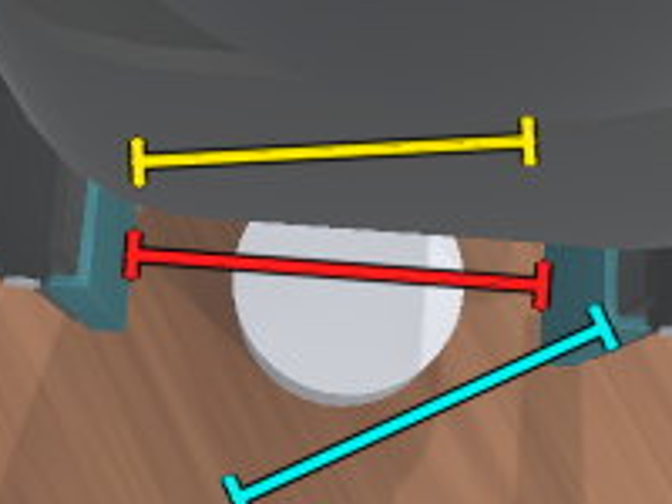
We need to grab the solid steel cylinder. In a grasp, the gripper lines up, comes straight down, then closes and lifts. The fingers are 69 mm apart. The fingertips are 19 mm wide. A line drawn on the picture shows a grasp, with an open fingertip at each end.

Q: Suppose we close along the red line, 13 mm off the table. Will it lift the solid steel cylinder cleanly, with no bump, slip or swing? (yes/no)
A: yes
